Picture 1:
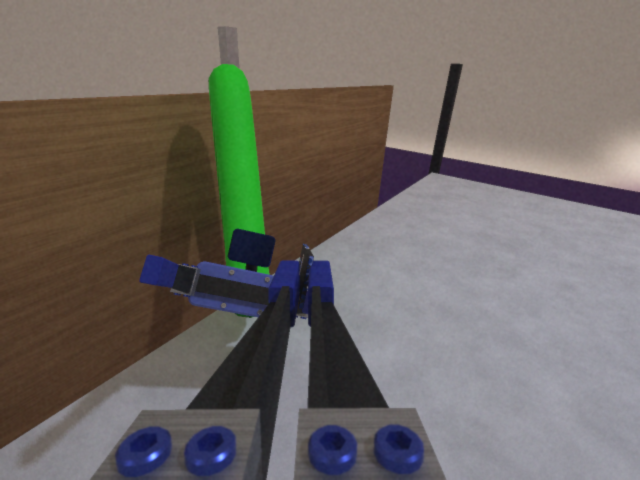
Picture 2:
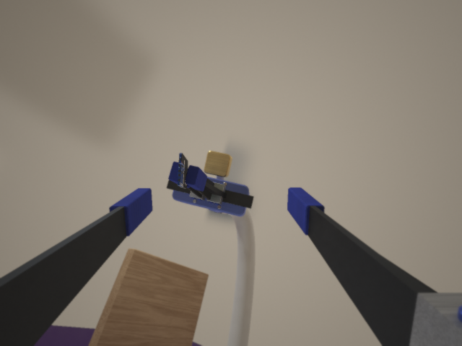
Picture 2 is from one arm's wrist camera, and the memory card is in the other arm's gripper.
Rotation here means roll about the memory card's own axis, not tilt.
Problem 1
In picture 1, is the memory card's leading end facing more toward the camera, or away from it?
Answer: away
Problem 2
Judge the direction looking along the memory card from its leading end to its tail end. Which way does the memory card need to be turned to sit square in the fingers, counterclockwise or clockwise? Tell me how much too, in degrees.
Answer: 12° clockwise
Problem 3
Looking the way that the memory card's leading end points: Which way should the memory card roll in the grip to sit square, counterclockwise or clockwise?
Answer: counterclockwise
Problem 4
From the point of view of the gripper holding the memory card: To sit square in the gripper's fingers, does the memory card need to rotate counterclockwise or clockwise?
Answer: counterclockwise
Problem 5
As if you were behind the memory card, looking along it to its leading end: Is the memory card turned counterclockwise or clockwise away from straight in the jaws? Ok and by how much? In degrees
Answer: 12° clockwise
